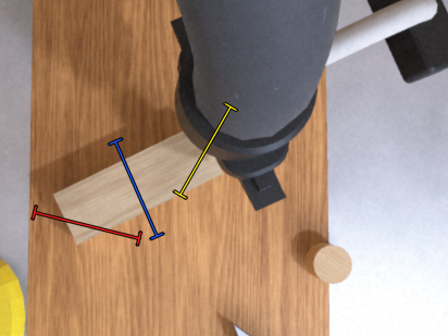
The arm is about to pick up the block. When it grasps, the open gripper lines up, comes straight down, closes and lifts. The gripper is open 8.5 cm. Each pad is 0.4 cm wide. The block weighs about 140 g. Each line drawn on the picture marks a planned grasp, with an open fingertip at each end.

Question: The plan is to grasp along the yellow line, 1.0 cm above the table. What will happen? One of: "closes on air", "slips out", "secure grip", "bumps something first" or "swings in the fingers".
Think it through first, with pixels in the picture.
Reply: Open fingertips: (180, 194) and (230, 106)
Way in: a finger hits the block at (179, 194).
Answer: bumps something first
